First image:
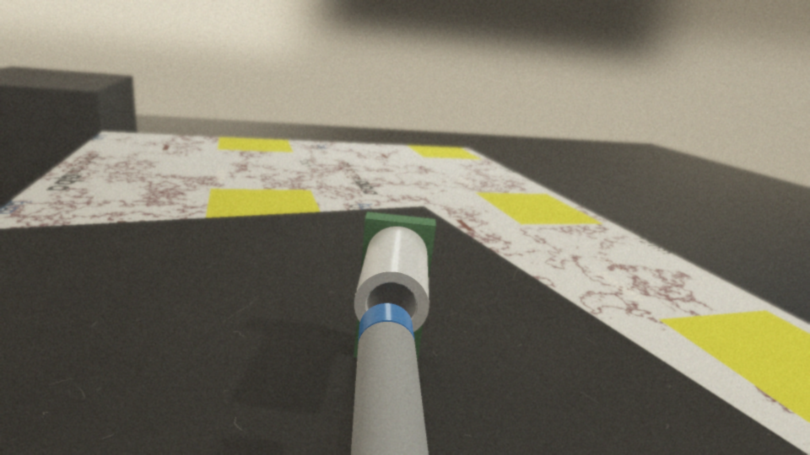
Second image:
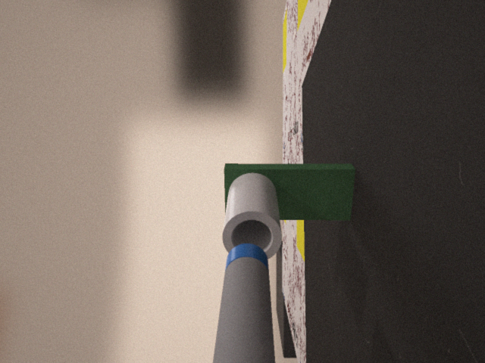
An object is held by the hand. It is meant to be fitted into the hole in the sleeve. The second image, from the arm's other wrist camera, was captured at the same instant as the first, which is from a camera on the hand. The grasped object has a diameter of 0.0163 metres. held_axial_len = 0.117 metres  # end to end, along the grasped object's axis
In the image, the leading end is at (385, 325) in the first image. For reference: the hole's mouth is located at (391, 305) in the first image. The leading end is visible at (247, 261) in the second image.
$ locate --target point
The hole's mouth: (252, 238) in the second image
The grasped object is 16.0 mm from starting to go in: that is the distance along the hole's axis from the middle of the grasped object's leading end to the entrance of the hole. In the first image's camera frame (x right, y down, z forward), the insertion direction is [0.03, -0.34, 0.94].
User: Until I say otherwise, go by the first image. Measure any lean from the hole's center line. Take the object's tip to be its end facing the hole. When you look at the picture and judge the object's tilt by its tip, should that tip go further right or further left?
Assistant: The tip should go further right.

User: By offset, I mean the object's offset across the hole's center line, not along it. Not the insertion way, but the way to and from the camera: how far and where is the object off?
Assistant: 1.8 mm too close to the camera

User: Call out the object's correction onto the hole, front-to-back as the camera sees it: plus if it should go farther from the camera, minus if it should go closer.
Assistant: +1.8 mm

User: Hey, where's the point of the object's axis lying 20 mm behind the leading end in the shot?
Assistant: (387, 363)

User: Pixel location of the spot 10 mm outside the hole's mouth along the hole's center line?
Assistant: (389, 320)

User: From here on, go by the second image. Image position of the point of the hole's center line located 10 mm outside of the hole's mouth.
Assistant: (252, 250)

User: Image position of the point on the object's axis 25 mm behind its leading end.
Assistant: (246, 298)

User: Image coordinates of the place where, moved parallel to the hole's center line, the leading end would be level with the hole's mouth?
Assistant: (247, 240)

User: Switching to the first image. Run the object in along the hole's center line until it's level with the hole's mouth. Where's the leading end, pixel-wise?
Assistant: (388, 300)

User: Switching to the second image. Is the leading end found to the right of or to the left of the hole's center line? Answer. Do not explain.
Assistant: Left

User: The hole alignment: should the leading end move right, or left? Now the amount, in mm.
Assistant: 1.8 mm right
